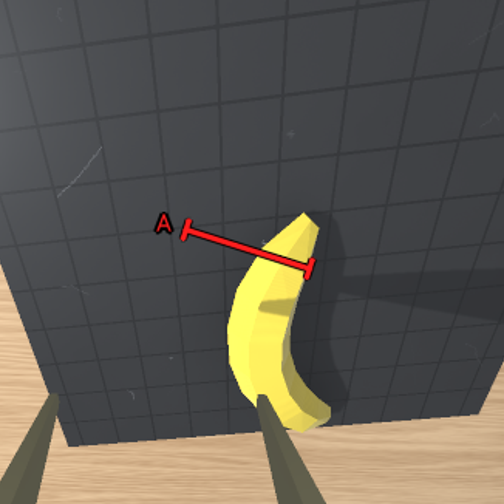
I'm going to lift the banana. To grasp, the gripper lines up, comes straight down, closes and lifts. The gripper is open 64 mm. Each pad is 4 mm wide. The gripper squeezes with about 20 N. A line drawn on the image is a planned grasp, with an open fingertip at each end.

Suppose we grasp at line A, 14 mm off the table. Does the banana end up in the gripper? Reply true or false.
false
